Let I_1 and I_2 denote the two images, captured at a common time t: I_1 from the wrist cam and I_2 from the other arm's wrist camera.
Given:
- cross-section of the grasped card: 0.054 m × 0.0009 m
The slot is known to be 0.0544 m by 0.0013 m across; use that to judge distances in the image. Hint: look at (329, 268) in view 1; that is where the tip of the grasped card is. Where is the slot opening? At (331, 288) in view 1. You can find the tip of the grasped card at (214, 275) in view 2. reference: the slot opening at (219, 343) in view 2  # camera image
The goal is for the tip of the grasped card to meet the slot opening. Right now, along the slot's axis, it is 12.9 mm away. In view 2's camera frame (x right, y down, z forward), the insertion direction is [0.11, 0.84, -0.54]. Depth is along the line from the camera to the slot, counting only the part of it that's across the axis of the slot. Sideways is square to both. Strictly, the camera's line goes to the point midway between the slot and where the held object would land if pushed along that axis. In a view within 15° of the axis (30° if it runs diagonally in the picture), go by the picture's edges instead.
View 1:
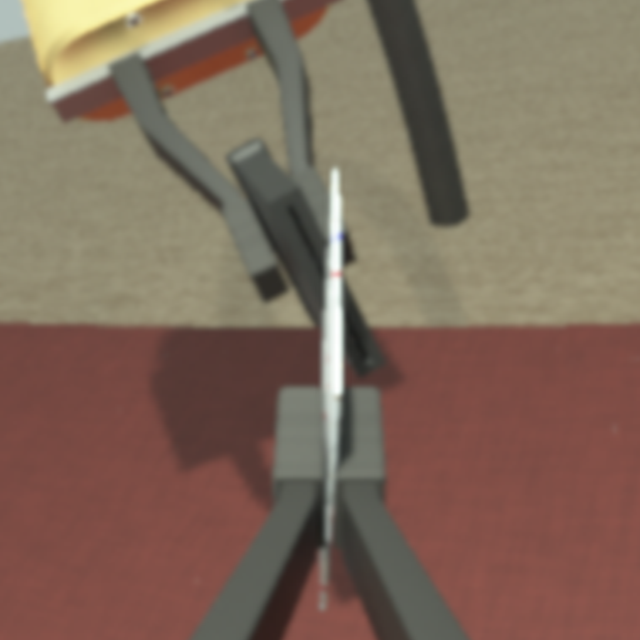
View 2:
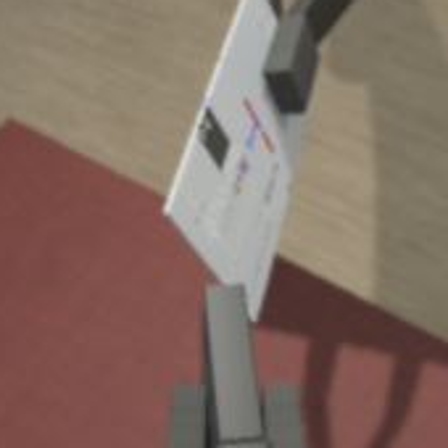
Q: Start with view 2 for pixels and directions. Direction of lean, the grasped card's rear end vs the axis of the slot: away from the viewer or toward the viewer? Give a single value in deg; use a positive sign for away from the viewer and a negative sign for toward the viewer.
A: -1
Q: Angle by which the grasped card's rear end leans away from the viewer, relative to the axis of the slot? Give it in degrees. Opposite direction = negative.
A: -1
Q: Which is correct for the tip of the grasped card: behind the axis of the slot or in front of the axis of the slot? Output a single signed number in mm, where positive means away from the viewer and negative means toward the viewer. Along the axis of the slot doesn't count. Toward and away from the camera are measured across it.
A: -13.2
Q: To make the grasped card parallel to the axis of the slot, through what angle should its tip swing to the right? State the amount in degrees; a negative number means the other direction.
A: +20
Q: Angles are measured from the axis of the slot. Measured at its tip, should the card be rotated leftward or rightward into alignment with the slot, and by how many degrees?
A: Rightward, 20°
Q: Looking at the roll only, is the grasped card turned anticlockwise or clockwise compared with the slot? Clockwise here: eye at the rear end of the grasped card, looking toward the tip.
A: Clockwise
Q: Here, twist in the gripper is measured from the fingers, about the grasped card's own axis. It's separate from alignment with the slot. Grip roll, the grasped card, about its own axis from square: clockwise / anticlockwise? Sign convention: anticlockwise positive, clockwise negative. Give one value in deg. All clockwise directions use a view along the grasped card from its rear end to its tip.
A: -3
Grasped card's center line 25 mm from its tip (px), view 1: (329, 323)
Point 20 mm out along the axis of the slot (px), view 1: (358, 321)
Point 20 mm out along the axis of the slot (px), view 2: (212, 277)
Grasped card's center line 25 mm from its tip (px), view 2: (238, 194)
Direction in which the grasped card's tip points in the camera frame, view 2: [-0.24, 0.83, -0.50]
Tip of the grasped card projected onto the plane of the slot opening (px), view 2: (219, 321)
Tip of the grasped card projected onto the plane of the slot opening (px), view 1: (313, 249)
